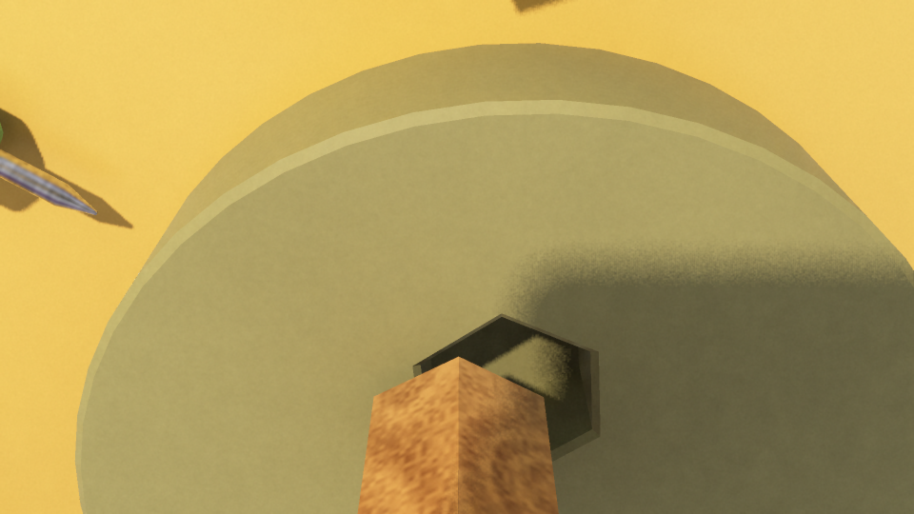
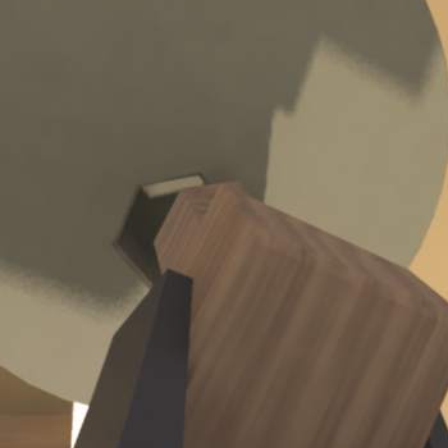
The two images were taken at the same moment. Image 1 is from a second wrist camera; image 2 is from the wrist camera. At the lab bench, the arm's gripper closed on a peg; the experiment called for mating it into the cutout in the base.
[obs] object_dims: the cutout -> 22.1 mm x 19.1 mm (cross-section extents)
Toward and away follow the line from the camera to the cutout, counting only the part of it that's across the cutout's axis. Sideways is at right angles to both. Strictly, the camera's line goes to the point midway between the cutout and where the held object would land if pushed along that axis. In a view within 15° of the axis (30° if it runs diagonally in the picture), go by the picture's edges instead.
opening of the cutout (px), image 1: [508, 402]
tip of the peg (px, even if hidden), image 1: [458, 429]
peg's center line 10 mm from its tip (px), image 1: [458, 491]
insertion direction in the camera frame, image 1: [0.00, -0.47, 0.88]
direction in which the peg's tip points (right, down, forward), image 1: [0.00, -0.48, 0.88]
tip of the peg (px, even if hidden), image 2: [210, 231]
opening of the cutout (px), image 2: [176, 231]
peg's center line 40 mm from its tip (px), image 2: [284, 371]
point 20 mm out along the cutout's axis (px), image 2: [194, 285]
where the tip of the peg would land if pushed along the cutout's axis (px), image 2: [209, 228]
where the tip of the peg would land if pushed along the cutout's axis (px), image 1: [458, 422]
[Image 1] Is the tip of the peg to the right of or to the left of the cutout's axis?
left
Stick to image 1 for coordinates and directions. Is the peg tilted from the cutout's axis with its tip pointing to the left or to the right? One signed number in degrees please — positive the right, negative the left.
0
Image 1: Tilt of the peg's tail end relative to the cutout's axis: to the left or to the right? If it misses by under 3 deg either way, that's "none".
none
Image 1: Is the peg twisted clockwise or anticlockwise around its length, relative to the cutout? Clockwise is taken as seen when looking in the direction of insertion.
clockwise
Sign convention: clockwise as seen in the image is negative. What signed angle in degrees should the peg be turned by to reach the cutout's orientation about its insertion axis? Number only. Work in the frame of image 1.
5
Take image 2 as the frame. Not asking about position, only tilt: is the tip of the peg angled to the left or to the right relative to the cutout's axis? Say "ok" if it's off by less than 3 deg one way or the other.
ok
